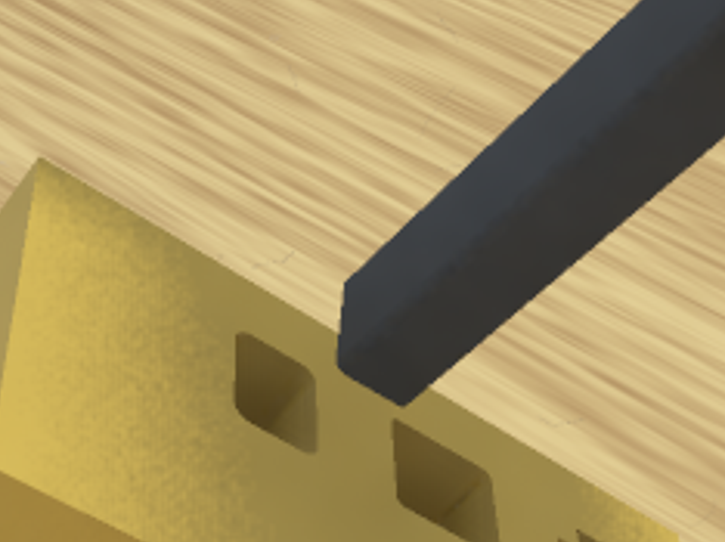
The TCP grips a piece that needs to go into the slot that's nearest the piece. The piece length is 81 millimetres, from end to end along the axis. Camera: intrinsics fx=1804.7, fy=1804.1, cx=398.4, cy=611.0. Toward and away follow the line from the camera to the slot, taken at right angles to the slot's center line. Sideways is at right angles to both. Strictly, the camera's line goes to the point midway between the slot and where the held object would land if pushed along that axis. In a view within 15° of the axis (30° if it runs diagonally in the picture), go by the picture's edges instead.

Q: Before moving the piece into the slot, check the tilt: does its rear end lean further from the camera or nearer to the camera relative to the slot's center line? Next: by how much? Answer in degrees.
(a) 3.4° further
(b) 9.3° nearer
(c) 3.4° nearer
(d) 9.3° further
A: b

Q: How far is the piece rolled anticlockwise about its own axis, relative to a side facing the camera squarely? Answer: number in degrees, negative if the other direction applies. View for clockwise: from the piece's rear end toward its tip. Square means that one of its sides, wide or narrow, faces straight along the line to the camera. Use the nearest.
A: 29.1

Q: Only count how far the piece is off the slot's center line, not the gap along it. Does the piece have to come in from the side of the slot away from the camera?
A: Yes

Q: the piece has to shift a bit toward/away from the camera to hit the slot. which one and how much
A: toward, 2.5 mm
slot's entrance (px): [276, 392]
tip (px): [375, 343]
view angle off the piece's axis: 53.7°
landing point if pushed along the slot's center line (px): [312, 411]
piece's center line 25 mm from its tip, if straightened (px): [512, 196]
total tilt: 10.1°
